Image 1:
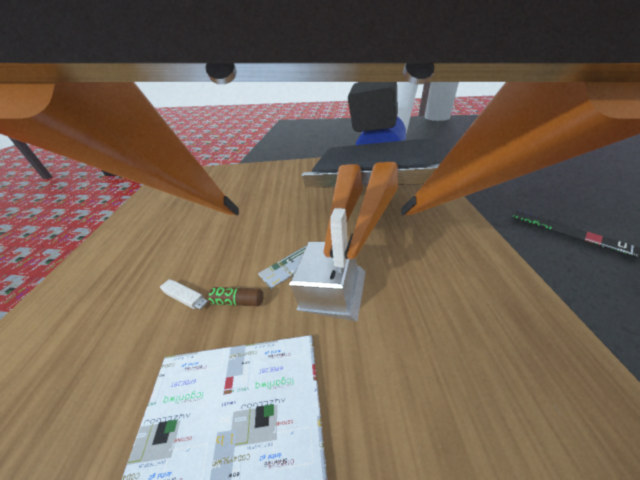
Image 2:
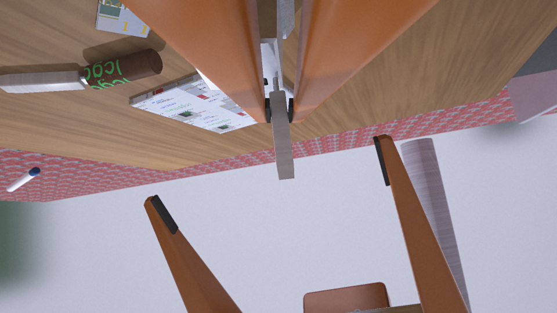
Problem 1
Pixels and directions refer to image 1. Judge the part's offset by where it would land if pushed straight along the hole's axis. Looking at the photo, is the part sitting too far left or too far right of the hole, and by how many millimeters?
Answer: Too far right, 6.8 mm
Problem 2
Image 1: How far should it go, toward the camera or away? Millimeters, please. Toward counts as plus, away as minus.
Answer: +2.2 mm
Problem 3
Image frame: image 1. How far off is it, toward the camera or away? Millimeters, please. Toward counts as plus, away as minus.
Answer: -2.2 mm
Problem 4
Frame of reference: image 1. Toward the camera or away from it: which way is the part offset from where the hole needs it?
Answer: Away
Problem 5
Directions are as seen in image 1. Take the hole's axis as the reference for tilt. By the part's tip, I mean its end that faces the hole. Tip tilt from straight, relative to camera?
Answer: 3° away from the camera.
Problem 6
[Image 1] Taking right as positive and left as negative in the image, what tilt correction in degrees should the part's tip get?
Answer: 5°
